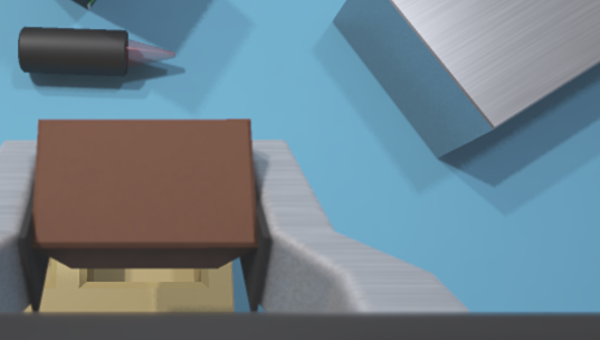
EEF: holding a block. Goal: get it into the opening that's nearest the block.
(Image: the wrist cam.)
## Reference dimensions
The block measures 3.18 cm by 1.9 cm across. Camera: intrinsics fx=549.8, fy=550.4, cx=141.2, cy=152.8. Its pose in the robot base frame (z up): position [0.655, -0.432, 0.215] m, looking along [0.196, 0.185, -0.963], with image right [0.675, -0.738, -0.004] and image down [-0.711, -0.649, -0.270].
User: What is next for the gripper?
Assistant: It's lined up and straight, so guide it straight in.

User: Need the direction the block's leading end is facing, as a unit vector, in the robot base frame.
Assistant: [0.00, 0.00, -1.00]

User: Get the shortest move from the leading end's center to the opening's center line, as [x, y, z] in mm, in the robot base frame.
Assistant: [-0.1, 0.1, 0.0]
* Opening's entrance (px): (143, 245)
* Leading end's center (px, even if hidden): (144, 225)
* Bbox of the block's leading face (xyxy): [75, 187, 213, 266]
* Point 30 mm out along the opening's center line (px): (143, 232)
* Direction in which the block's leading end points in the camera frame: [0.01, 0.27, 0.96]

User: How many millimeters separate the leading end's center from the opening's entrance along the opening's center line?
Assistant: Unclear when looking along the axis: roughly 33 to 51 mm. A side view would settle it.
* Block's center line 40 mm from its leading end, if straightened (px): (144, 188)
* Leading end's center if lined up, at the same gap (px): (143, 226)
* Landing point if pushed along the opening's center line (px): (144, 245)
